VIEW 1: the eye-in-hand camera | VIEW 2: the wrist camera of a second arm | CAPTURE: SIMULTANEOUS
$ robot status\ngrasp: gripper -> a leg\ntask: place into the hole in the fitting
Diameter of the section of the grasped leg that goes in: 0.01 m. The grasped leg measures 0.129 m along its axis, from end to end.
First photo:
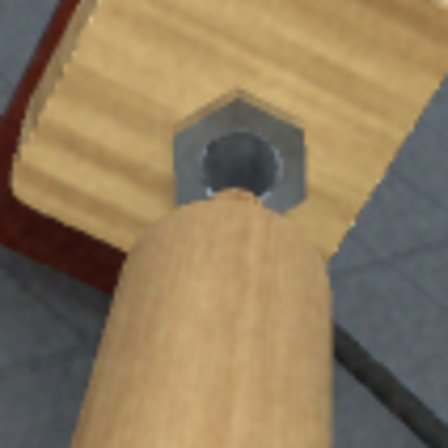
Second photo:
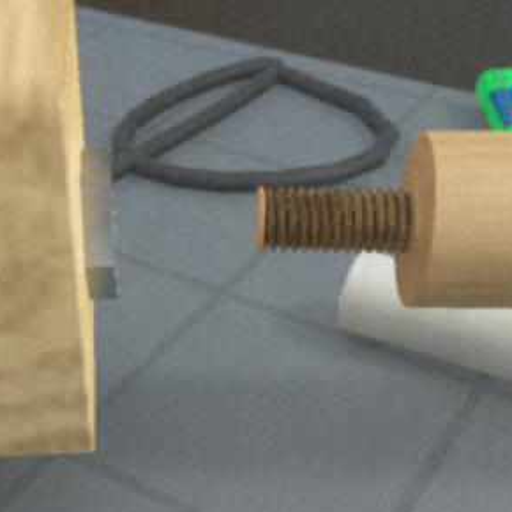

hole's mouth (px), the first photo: (239, 169)
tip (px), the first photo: (235, 221)
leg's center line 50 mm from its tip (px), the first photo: (208, 411)
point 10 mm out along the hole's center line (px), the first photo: (242, 197)
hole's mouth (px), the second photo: (113, 224)
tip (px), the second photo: (256, 220)
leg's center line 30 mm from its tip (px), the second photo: (458, 221)
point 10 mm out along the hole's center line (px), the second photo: (178, 221)
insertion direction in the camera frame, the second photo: [-1.00, 0.05, -0.01]
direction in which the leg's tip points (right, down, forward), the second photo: [-1.00, -0.03, 0.07]
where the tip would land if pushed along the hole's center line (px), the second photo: (113, 226)
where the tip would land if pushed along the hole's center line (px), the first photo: (230, 157)
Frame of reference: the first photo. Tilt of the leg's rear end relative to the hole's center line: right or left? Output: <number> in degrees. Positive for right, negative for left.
-5
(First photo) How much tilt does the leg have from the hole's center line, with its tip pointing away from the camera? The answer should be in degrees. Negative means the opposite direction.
3
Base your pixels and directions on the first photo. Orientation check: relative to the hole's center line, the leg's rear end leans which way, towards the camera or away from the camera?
towards
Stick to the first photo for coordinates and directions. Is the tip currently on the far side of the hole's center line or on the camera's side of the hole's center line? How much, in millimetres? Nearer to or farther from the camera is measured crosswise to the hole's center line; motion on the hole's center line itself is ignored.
camera's side, 2 mm
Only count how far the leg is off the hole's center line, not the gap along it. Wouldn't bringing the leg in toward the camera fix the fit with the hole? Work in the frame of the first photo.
No
